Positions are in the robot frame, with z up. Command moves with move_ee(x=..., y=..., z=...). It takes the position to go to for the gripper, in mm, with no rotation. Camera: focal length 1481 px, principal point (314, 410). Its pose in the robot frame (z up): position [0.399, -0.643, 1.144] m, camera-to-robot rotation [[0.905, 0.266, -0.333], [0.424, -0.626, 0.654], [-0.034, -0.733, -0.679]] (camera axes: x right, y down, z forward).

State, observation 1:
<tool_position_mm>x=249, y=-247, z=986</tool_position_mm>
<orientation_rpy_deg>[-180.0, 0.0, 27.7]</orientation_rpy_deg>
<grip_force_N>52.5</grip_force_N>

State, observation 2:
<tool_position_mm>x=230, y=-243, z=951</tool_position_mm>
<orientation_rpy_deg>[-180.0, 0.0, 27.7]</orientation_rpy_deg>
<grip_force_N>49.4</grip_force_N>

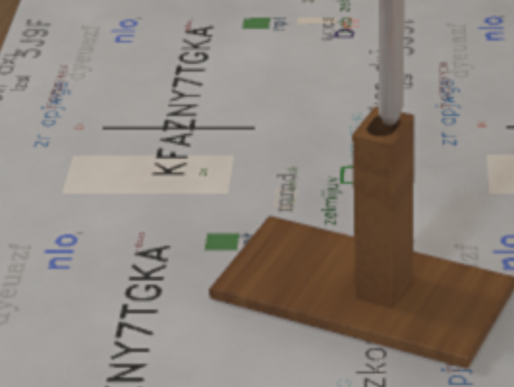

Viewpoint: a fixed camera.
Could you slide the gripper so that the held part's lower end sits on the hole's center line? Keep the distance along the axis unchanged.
move_ee(x=227, y=-244, z=951)

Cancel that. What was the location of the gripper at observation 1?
x=249, y=-247, z=986
